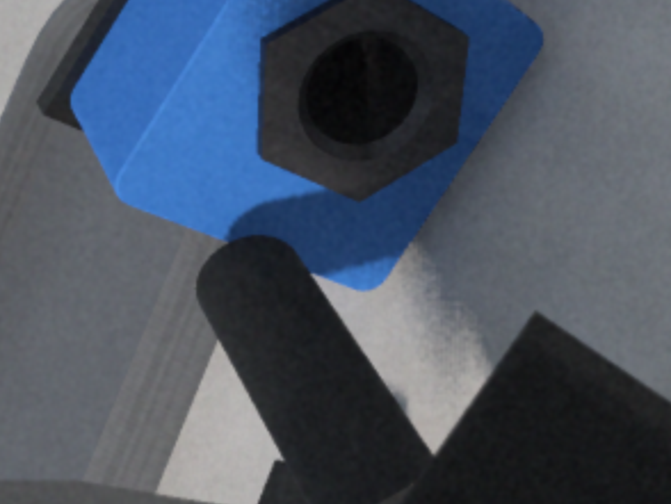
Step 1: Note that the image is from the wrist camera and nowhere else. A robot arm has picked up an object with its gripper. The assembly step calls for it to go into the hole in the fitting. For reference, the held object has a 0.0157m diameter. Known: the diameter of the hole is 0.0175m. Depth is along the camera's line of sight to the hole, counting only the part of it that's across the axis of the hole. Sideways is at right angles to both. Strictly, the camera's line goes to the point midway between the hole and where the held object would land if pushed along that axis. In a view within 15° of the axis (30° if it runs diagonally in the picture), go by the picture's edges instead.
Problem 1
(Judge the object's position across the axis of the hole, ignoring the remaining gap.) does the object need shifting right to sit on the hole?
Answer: yes
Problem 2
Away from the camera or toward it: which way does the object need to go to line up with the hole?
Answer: toward
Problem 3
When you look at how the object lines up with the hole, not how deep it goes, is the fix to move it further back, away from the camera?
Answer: No
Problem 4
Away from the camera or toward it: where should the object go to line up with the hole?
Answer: Toward it
